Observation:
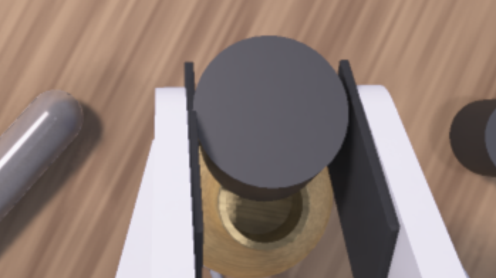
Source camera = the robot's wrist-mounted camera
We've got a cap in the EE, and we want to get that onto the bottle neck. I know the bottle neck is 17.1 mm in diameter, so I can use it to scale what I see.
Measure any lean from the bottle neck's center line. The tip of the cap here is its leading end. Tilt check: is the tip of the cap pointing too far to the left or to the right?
right
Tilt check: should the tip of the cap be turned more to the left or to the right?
left
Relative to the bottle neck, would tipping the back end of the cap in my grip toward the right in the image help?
Yes
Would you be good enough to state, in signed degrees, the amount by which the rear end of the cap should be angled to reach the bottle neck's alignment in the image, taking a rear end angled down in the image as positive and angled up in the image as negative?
+9°
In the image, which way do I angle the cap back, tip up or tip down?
Tip up
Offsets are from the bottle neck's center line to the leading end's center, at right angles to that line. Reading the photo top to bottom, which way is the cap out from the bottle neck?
Toward the top
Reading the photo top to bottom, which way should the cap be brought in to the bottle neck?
Toward the bottom
